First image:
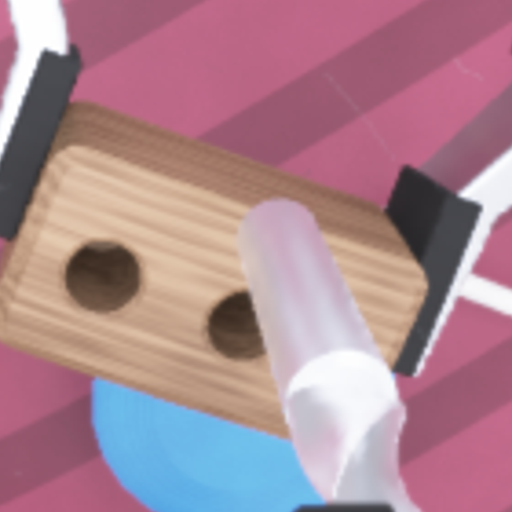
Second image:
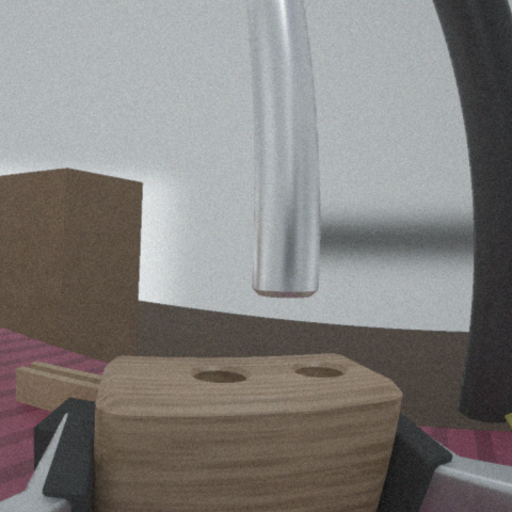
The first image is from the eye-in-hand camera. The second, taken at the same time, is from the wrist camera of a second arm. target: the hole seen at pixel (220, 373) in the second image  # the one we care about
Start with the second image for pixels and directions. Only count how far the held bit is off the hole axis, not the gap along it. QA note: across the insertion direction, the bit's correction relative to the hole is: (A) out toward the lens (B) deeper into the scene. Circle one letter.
B
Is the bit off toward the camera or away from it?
toward
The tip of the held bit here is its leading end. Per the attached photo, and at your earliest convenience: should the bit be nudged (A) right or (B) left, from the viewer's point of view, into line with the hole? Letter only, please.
B
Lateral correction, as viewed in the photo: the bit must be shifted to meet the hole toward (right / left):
Left
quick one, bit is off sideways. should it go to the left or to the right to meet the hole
to the left
